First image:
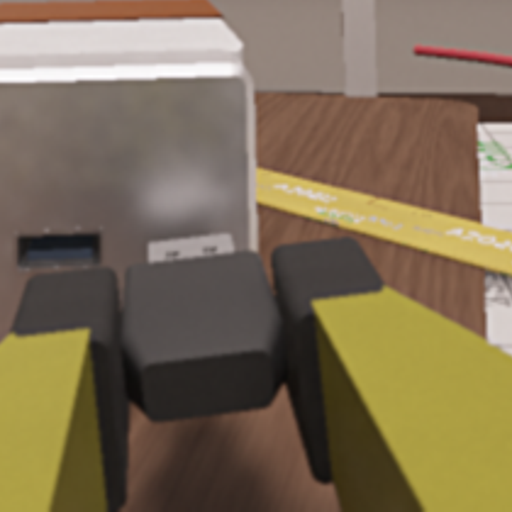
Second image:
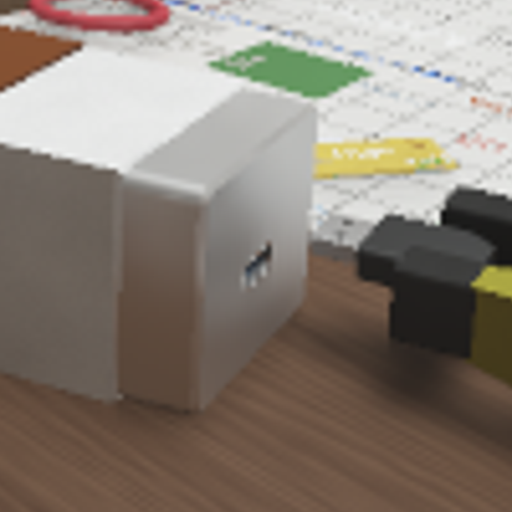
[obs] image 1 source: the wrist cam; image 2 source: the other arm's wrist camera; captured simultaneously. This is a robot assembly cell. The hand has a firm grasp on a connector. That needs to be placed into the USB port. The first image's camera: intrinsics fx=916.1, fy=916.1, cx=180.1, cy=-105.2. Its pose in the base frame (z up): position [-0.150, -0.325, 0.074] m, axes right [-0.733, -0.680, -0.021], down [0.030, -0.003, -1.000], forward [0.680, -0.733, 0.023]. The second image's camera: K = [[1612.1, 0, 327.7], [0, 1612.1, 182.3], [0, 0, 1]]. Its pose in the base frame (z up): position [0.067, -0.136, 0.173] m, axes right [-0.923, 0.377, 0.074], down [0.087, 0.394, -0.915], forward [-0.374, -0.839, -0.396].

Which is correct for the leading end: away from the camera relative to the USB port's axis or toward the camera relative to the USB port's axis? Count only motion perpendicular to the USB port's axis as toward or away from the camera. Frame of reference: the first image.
Toward
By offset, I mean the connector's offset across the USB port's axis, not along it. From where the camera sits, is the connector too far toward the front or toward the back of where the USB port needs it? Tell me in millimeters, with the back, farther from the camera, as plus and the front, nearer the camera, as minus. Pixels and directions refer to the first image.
-1.6 mm
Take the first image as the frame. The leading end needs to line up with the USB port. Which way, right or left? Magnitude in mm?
19.3 mm left
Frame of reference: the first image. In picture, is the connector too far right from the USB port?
Yes
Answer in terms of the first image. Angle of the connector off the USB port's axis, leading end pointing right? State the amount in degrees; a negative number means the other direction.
1
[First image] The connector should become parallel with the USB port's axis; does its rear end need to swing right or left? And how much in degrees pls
1° right
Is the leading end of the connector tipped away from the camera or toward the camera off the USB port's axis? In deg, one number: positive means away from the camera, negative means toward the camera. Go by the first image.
0
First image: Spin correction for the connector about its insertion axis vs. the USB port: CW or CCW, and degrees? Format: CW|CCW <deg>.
CW 5
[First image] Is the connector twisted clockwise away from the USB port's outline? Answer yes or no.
No
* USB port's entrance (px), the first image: (59, 250)
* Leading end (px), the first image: (190, 253)
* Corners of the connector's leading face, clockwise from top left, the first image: (148, 242), (230, 232), (233, 263), (151, 273)
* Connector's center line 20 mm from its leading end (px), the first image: (198, 313)
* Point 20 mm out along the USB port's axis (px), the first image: (47, 307)
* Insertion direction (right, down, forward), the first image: [-0.06, 0.02, 1.00]
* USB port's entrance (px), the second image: (257, 264)
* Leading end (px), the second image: (319, 232)
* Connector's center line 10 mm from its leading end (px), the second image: (362, 242)
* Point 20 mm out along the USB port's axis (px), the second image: (348, 287)
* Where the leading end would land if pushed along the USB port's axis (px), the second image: (294, 226)
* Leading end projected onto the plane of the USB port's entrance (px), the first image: (188, 239)
